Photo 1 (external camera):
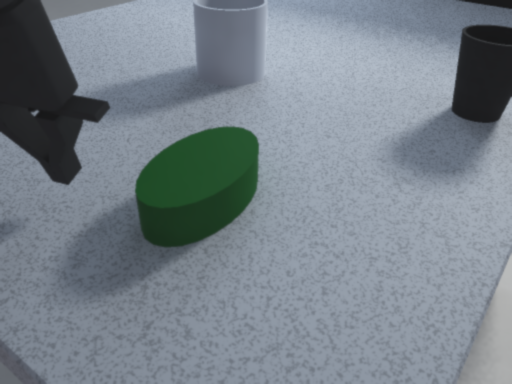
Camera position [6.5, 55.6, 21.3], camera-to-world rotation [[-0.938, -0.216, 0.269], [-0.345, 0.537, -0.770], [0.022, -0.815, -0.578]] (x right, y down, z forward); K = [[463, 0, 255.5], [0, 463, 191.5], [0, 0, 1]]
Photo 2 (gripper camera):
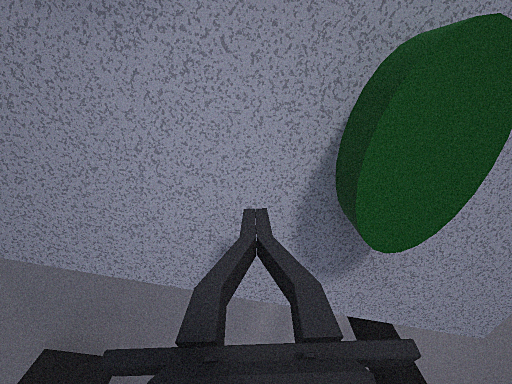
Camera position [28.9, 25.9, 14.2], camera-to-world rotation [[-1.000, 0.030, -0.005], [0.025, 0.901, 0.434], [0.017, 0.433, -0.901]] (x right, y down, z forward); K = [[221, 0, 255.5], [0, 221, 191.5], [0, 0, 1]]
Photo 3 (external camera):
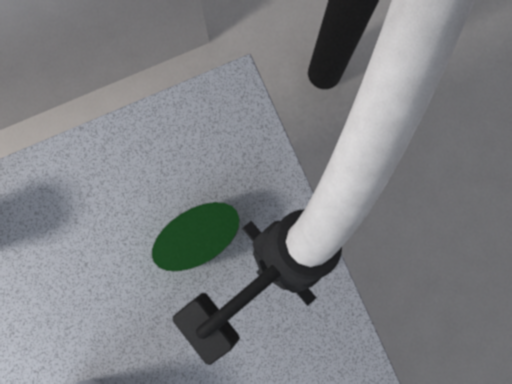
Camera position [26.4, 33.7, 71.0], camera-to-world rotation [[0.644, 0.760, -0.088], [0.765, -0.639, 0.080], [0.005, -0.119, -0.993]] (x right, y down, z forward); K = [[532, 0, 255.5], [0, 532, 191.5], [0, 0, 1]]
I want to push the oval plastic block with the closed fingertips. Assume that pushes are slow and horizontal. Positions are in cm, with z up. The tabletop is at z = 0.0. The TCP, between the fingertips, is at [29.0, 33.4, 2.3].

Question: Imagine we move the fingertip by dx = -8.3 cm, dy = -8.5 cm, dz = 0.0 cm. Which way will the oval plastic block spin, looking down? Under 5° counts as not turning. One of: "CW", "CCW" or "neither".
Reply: CW

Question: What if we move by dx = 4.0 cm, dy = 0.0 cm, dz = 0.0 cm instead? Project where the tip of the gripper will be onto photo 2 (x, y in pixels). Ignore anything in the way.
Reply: [191, 220]

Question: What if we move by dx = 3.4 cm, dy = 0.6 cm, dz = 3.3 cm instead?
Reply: [190, 264]

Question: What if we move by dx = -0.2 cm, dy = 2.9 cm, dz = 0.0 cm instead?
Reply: [259, 254]

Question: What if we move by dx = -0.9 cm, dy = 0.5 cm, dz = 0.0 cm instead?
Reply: [270, 225]
